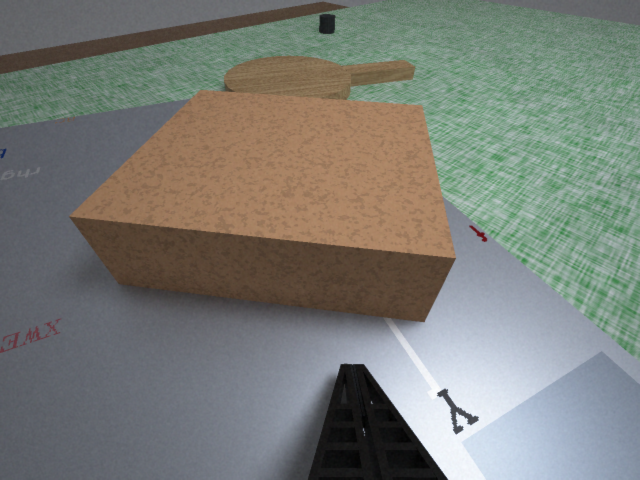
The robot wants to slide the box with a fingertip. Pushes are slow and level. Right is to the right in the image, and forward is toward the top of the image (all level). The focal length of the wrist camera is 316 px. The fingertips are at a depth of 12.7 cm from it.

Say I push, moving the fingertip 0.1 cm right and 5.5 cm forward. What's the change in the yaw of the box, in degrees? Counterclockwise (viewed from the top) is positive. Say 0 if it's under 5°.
7

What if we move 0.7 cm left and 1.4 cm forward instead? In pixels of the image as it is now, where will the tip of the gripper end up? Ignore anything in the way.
[334, 336]
